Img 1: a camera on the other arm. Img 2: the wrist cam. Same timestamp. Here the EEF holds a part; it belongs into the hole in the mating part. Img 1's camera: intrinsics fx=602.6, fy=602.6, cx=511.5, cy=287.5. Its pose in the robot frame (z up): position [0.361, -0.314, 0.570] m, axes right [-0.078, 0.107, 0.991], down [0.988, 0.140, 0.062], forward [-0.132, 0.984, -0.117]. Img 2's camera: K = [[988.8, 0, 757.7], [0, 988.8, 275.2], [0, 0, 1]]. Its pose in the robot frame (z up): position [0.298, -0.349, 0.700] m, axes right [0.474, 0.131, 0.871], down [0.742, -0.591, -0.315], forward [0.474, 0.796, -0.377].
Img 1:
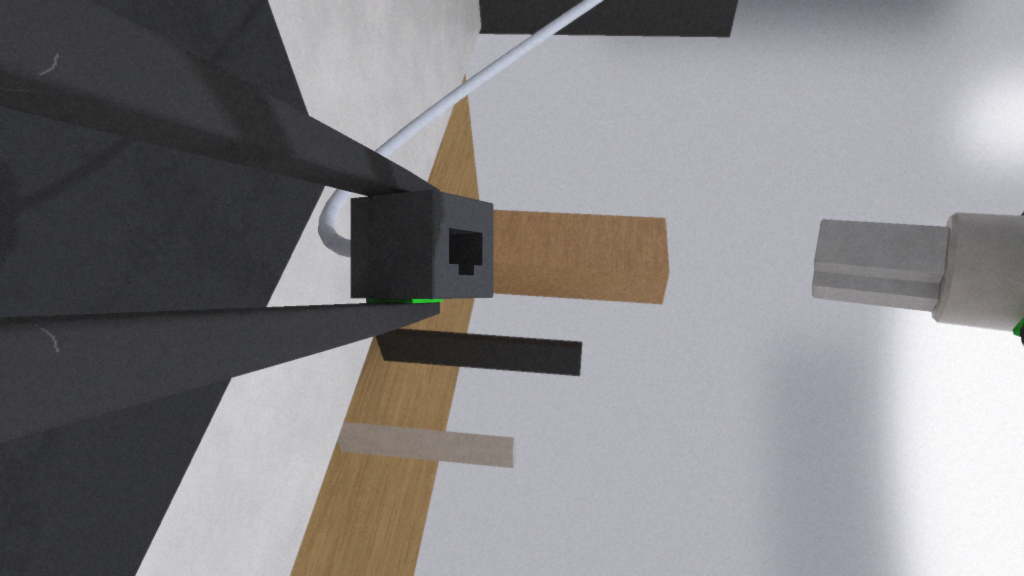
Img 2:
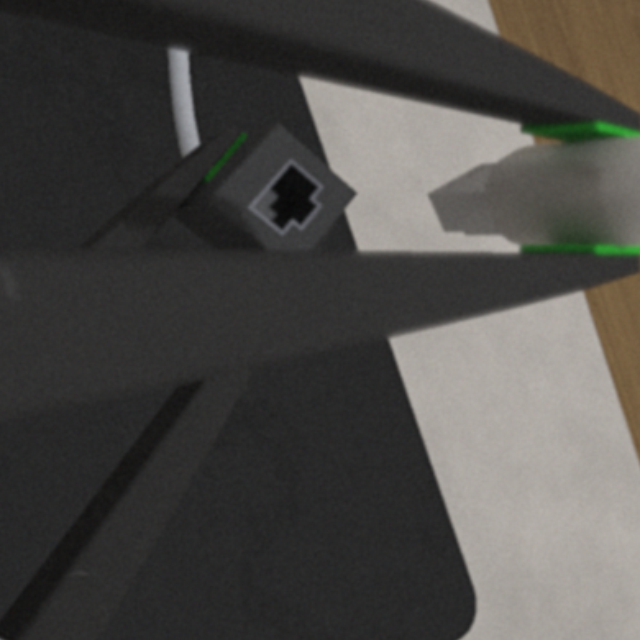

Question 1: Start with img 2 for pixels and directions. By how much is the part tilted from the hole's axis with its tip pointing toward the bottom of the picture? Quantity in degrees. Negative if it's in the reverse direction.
-5
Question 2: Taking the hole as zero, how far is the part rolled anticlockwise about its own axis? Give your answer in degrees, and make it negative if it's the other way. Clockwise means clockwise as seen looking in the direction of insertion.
-22
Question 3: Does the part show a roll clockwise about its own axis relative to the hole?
Yes
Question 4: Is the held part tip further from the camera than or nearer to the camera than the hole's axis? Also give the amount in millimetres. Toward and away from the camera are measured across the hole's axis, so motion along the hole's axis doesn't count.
Nearer, 2.0 mm
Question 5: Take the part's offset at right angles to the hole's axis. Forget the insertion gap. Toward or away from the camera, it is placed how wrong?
Too much toward the camera
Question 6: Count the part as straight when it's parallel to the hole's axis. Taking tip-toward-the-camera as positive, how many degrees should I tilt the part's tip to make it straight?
-5 degrees
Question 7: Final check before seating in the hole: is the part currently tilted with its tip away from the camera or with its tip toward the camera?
It is tilted with its tip 5° toward the camera.
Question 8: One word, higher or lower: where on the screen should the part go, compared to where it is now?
higher
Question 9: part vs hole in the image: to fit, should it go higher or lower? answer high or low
high
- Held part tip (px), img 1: [817, 257]
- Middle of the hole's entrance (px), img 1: [466, 247]
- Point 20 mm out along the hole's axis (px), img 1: [551, 244]
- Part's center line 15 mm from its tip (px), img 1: [941, 268]
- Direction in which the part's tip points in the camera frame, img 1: [-0.86, -0.12, 0.50]
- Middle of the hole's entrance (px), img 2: [286, 197]
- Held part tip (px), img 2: [462, 197]
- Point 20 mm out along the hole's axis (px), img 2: [331, 186]
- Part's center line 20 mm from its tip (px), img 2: [547, 194]
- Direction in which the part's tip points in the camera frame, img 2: [-0.81, -0.02, 0.59]
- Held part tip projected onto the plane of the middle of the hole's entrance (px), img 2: [285, 229]
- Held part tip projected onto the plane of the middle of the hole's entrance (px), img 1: [451, 265]
